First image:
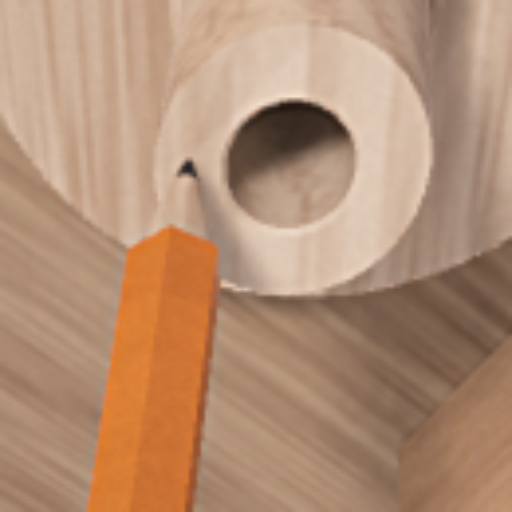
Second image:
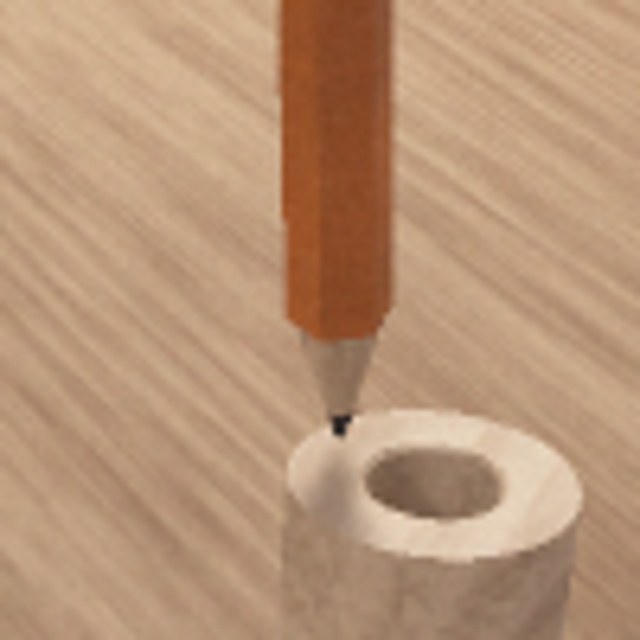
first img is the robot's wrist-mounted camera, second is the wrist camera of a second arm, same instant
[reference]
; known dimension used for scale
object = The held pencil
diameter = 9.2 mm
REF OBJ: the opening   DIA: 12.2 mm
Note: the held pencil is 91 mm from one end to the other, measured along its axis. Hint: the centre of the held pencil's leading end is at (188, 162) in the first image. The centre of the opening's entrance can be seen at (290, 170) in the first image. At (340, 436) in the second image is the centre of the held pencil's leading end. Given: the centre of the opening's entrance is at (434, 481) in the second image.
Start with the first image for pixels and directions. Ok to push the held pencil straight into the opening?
No. Swing the held pencil's back end 10° toward the camera, pivoting on its leading end. Move the held pencil 9.5 mm right. Then slide it straight in.
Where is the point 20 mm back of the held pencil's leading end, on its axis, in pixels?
(166, 322)
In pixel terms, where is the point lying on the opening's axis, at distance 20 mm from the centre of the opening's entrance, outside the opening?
(280, 295)
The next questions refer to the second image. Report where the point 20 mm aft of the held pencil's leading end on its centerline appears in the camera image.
(338, 247)
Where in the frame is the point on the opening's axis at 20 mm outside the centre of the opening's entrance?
(456, 272)
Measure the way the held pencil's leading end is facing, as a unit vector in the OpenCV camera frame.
[-0.01, 0.79, 0.62]
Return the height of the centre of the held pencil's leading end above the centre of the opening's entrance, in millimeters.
1.2
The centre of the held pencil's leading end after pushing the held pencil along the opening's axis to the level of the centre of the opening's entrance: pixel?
(339, 448)
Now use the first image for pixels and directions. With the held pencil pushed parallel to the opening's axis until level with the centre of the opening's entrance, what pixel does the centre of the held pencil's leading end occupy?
(189, 156)
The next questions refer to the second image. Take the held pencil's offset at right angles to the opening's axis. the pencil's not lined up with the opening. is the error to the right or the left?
to the left
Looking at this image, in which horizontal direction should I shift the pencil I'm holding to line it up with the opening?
To the right.
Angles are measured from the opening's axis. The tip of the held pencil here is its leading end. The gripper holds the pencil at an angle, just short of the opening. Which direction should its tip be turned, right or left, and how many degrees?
Left, 4 degrees
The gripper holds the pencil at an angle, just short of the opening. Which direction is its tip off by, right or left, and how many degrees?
Right, 4 degrees
